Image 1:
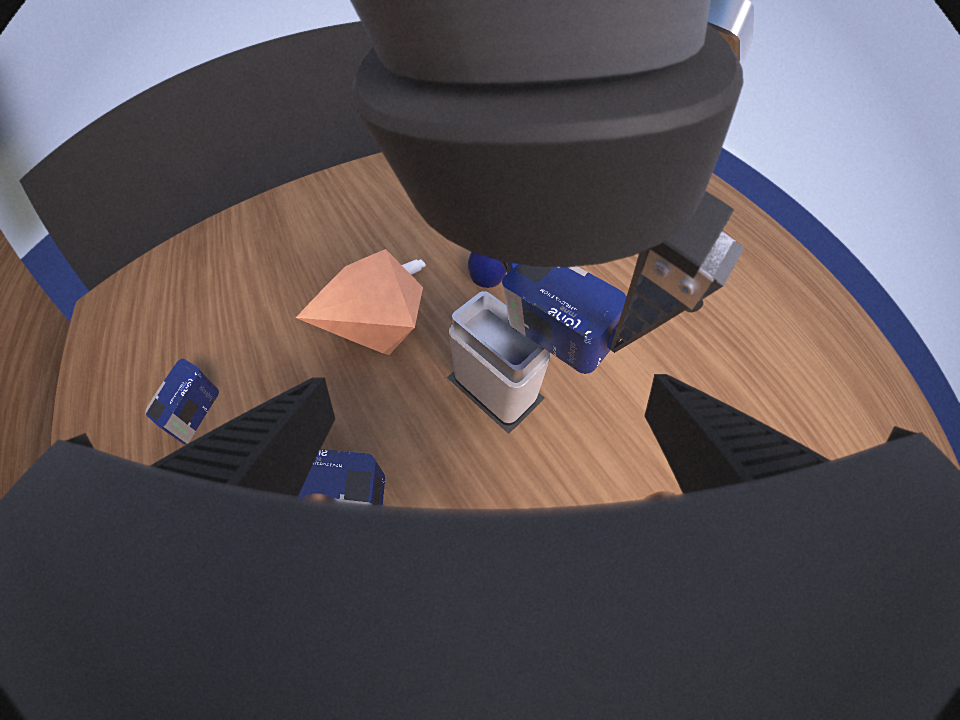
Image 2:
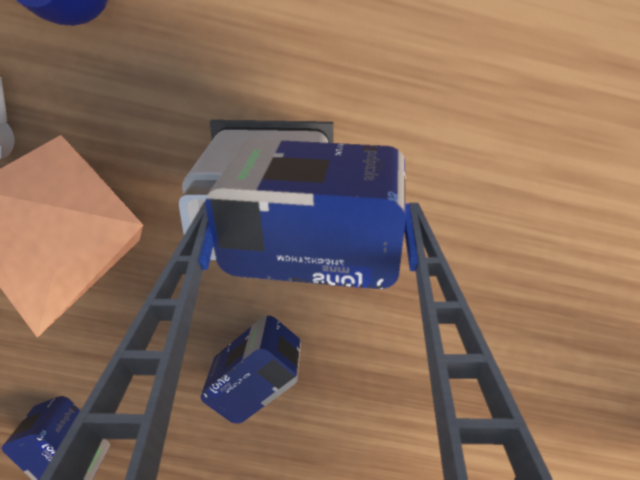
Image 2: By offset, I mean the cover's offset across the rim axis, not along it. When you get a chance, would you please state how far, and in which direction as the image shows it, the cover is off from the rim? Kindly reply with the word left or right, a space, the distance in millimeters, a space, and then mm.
right 21.9 mm
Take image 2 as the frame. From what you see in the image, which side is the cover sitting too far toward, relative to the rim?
The right
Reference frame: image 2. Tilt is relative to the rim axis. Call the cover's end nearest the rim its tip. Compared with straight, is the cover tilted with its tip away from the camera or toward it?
It's tilted with its tip toward the camera.
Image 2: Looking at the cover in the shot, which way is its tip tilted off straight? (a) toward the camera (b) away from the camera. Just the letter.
a
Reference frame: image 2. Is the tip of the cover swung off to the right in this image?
Yes.
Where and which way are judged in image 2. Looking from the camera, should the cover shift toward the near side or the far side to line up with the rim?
Far side
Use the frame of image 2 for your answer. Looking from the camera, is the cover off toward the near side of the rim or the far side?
Near side
